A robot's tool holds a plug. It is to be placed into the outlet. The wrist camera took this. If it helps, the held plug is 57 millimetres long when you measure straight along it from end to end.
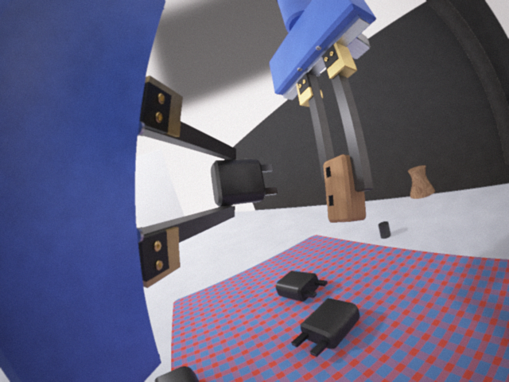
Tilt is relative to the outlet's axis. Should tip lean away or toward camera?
toward
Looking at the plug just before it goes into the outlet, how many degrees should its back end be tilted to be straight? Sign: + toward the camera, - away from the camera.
-4°
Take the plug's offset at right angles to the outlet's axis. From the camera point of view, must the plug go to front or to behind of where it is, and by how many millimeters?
To front, 53.3 mm
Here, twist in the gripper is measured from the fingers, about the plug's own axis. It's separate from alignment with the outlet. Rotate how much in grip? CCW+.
-15°
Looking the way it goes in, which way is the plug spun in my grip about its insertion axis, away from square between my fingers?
Counterclockwise
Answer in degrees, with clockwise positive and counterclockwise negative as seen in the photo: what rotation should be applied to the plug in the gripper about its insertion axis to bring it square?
+15°
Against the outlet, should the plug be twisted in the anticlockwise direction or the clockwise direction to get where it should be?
clockwise
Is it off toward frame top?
Yes
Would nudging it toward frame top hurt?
Yes
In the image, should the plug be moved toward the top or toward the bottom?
Bottom
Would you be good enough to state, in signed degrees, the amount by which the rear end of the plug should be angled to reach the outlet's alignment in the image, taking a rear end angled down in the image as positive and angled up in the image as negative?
-5°
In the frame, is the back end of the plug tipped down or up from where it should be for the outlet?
down
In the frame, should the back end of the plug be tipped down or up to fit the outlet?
up
